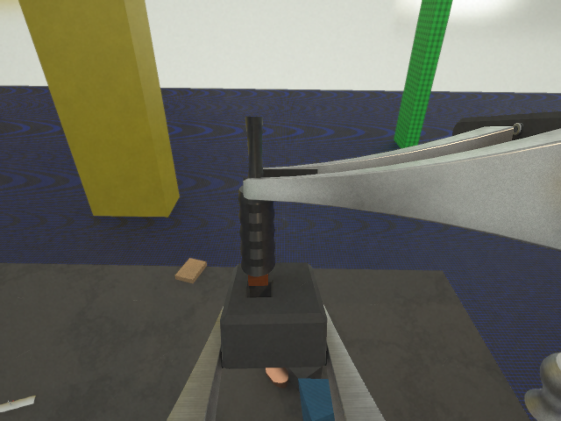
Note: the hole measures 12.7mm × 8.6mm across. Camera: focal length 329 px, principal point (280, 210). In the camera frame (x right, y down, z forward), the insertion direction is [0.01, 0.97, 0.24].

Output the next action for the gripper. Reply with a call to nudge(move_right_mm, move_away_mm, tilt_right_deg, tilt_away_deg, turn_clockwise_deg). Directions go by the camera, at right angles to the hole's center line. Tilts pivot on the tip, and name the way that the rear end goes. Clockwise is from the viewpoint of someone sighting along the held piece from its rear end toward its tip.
nudge(0.2, -0.3, 0, 0, 0)

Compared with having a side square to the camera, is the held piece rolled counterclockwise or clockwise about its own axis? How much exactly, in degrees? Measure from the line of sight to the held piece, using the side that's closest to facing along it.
clockwise, 3°
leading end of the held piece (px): (258, 279)
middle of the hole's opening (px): (259, 288)
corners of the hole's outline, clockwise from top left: (249, 280), (271, 280), (271, 296), (247, 296)
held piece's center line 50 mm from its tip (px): (254, 142)
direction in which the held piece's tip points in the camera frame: [0.01, 0.97, 0.25]
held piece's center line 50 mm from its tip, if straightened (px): (255, 142)
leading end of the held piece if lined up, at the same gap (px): (259, 279)
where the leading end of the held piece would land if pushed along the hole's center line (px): (259, 287)
